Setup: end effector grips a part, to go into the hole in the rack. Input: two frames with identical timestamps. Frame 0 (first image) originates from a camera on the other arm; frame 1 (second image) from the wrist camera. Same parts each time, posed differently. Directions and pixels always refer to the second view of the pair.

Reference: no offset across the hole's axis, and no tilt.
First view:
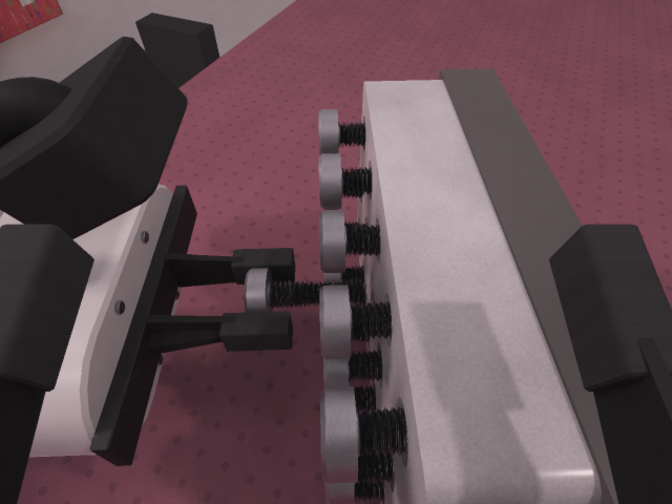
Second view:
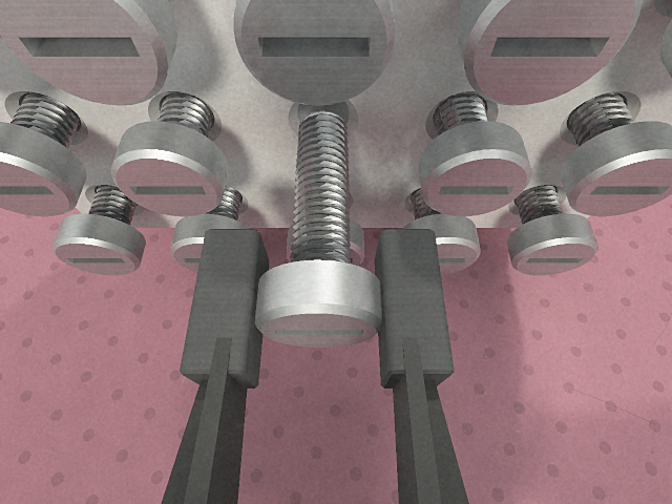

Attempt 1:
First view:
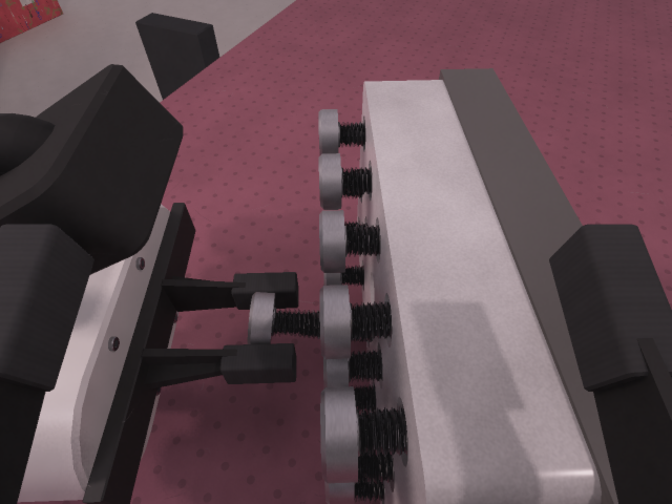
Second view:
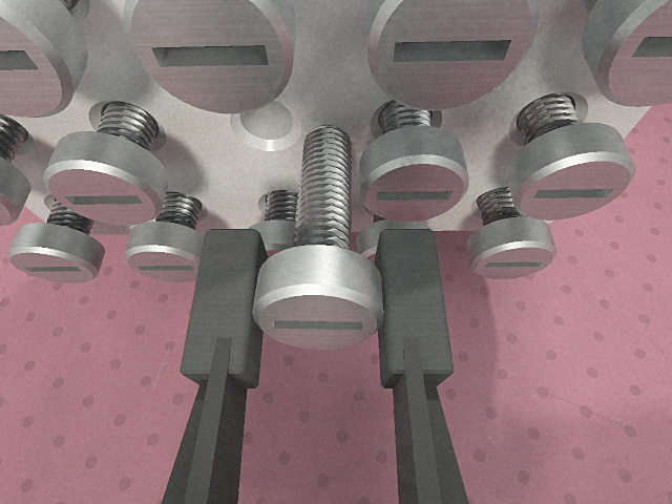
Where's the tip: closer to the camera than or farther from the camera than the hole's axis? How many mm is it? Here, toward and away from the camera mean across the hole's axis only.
2.9 mm farther

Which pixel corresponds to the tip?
(327, 144)

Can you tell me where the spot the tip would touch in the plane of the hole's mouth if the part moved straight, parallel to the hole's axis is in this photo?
(327, 141)

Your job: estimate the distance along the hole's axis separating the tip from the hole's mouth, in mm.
1.0

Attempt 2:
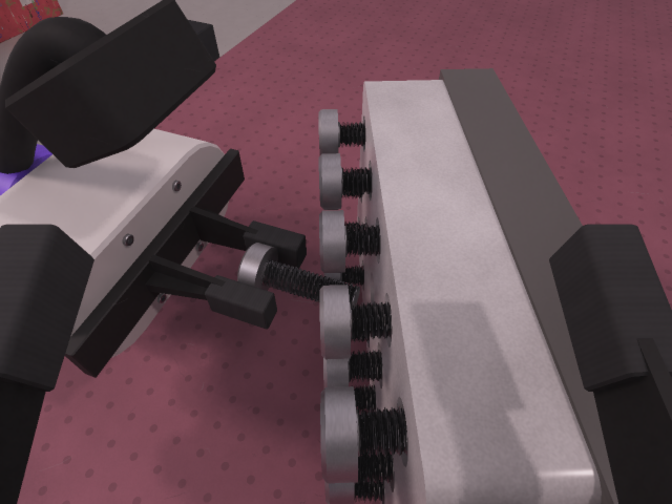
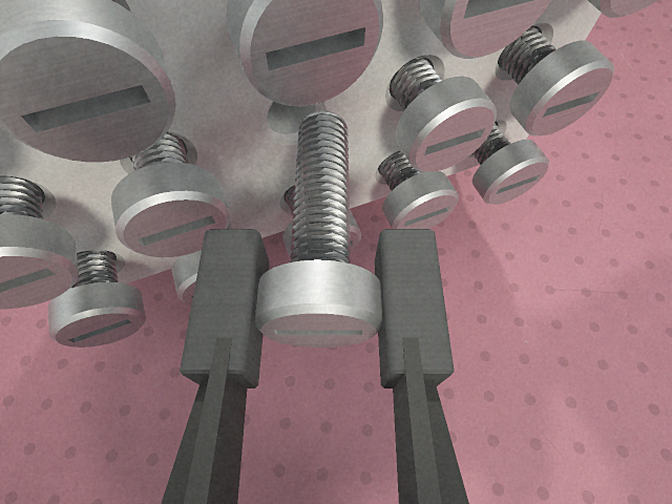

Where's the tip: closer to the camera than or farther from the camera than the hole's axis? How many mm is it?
0.5 mm closer

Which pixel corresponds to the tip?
(323, 129)

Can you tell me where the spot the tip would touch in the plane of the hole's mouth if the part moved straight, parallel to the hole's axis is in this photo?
(312, 108)

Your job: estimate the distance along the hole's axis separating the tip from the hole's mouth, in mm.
7.2
